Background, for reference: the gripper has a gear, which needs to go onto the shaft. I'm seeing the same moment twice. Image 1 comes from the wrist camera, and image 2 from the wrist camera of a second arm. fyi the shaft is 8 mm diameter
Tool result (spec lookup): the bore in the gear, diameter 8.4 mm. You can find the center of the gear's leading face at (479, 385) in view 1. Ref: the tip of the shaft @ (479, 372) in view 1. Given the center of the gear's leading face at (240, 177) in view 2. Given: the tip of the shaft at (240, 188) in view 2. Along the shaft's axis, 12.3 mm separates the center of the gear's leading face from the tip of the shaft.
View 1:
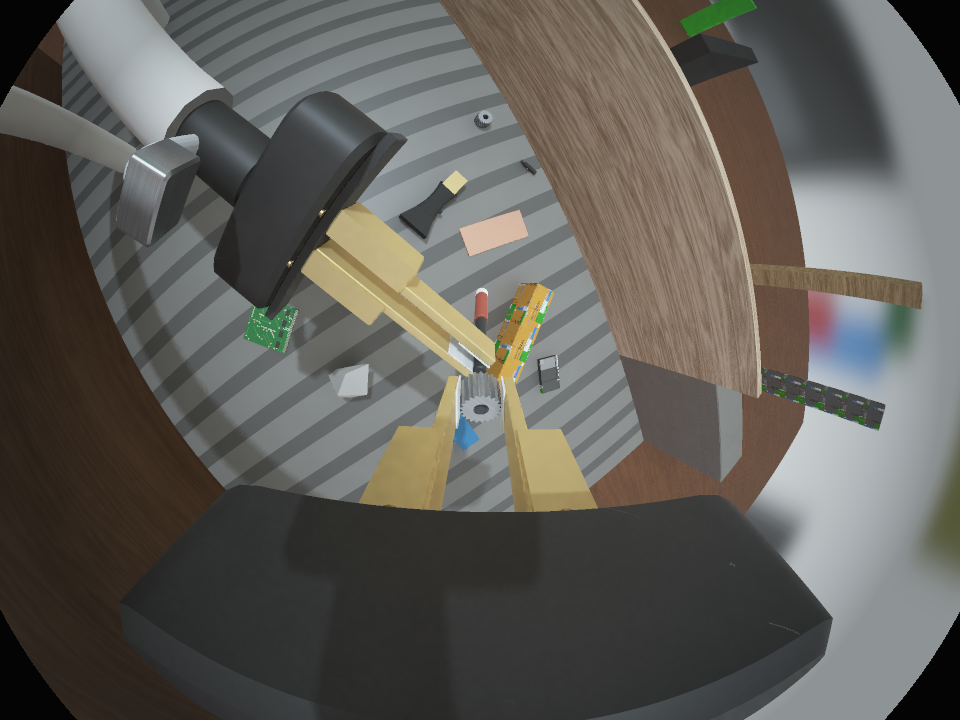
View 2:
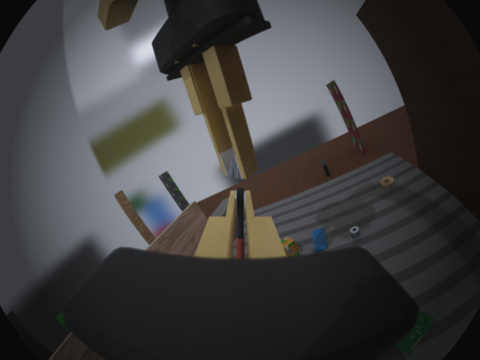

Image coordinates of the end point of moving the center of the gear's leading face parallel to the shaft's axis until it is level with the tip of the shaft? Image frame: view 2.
(240, 188)
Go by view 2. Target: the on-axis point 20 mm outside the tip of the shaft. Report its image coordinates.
(240, 170)
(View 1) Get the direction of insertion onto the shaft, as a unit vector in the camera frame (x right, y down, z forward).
[0.01, -0.58, 0.81]
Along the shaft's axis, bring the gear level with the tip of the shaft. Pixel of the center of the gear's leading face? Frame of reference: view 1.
(479, 372)
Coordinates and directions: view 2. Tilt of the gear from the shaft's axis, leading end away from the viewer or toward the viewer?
toward
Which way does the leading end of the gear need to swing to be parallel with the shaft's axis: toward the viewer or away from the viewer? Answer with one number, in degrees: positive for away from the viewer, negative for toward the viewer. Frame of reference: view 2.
7
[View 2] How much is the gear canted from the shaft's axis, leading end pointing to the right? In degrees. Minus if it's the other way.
-1
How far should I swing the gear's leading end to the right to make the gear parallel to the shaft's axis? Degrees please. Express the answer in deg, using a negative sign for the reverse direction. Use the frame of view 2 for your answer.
1
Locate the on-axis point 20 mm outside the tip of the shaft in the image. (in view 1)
(479, 394)
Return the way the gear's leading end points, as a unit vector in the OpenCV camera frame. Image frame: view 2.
[-0.02, 0.99, 0.11]
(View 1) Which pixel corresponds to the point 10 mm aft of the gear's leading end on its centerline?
(480, 399)
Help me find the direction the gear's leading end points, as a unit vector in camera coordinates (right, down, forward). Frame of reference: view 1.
[-0.06, -0.66, 0.75]
